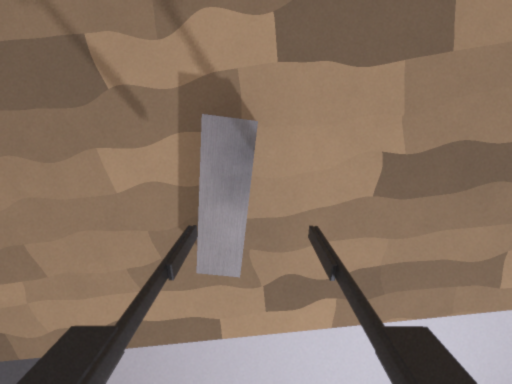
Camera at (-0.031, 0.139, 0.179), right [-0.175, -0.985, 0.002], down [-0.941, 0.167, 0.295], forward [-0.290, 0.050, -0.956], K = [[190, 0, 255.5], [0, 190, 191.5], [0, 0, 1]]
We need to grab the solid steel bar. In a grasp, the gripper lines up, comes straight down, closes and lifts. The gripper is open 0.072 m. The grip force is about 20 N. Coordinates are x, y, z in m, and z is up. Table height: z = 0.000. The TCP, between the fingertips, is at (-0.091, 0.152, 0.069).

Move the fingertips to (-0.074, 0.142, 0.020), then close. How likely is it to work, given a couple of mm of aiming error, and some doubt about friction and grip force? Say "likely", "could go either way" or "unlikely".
unlikely

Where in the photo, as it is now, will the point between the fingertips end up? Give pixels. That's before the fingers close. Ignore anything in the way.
(261, 184)

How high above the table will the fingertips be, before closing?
0.020 m
